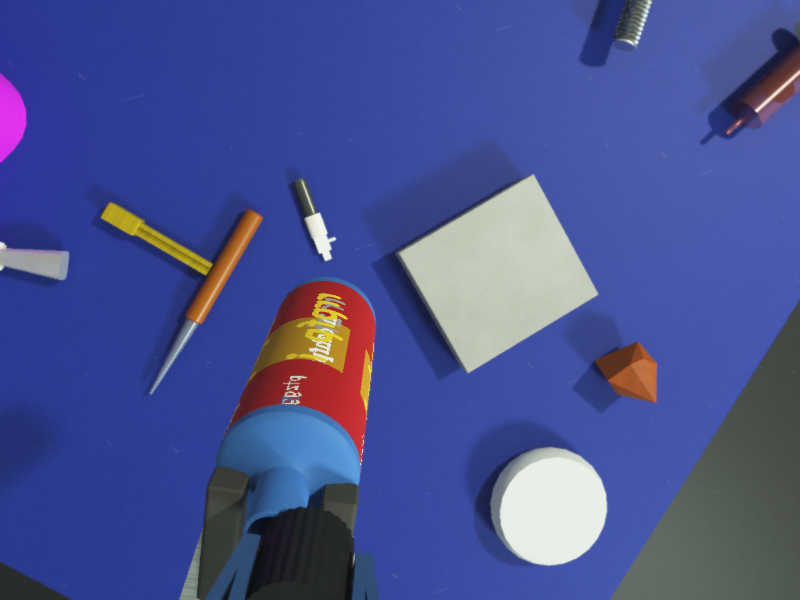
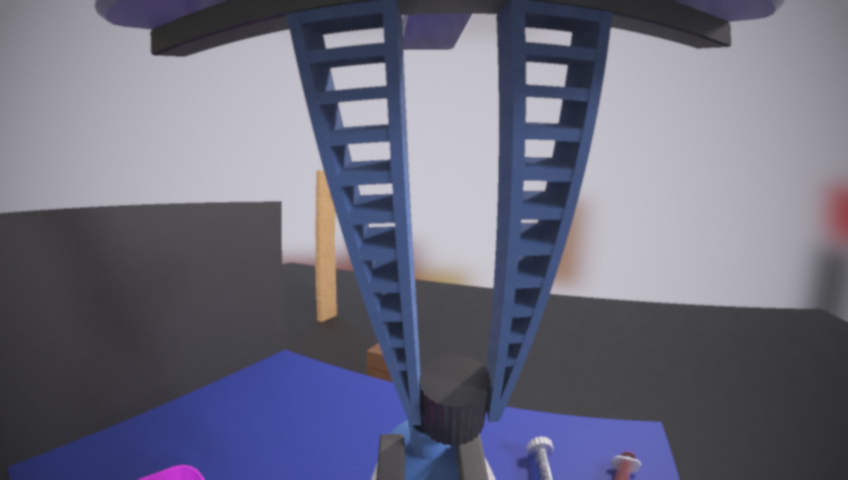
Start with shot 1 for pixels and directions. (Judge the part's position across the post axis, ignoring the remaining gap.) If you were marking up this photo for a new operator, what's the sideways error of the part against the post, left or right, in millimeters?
Right, 7.5 mm
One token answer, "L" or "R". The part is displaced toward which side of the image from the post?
R
